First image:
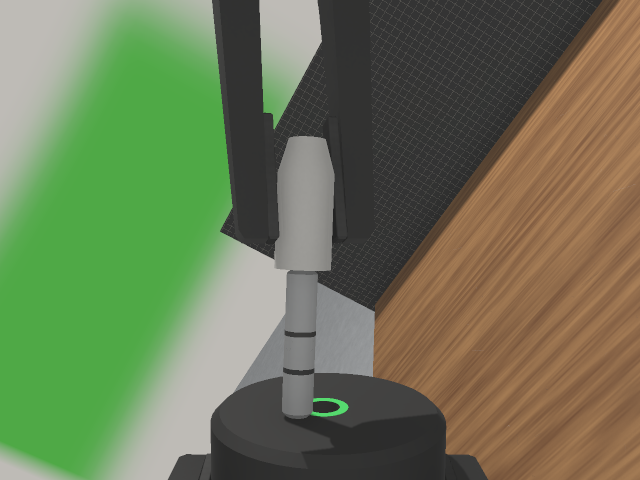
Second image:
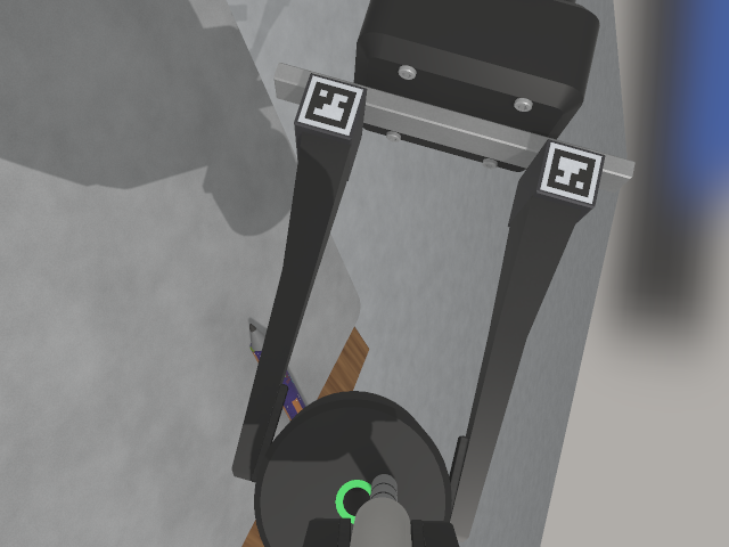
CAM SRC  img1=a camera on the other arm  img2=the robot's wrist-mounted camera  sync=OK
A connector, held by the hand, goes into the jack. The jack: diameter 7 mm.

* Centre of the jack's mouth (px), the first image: (323, 406)
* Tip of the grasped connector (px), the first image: (297, 415)
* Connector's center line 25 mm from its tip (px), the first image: (301, 293)
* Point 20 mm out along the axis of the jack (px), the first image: (323, 314)
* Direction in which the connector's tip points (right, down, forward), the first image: [-0.04, 1.00, 0.01]
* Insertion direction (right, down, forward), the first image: [0.00, 1.00, 0.10]
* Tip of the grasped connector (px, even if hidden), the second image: (384, 485)
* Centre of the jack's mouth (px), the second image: (357, 501)
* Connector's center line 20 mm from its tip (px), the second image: (383, 510)
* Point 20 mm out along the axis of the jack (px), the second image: (357, 521)
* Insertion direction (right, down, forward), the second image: [-0.01, 0.11, 0.99]
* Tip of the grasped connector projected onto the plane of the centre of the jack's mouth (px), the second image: (384, 485)
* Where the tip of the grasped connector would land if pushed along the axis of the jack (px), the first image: (297, 417)
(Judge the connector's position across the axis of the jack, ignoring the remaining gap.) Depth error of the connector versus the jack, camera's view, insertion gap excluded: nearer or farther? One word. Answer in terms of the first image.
nearer
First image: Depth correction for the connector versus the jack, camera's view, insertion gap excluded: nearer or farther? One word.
farther
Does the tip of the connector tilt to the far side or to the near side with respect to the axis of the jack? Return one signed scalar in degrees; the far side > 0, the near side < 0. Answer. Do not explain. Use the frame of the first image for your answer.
-5
